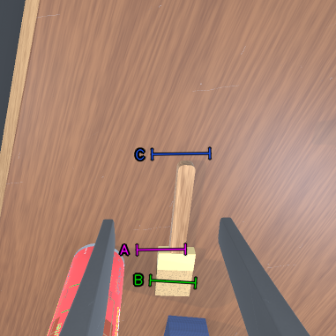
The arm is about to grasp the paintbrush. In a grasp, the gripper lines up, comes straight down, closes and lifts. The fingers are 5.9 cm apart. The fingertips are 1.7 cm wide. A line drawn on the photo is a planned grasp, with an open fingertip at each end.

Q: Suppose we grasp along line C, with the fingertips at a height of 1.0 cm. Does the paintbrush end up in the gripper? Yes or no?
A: No
